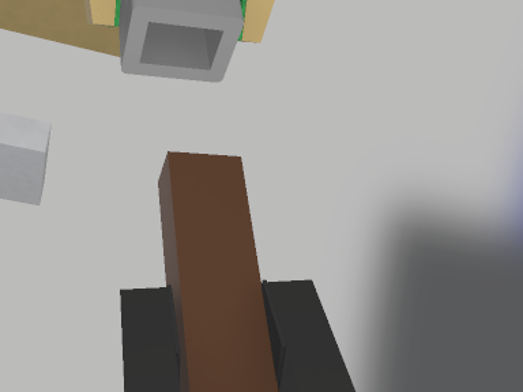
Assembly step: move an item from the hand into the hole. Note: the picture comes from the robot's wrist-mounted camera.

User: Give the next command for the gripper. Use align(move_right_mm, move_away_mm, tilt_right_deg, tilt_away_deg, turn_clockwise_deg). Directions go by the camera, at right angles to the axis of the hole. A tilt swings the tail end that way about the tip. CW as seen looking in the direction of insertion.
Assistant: align(-0.8, -0.3, 0, 0, 0)

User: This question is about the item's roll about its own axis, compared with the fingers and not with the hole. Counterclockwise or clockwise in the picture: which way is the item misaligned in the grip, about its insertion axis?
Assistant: clockwise

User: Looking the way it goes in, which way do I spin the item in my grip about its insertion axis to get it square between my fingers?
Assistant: Counterclockwise

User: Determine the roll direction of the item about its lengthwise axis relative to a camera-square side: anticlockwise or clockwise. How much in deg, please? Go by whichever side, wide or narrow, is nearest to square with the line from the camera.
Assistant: 17.6° clockwise
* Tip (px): [198, 169]
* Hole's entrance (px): [180, 47]
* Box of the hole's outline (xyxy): [139, 21, 223, 70]
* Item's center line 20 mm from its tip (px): [209, 259]
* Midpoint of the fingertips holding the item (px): [215, 309]
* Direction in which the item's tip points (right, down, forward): [-0.10, -0.86, 0.50]
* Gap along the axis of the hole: 32.9 mm
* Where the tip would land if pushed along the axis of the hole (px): [184, 47]
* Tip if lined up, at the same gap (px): [194, 169]
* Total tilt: 0.1°
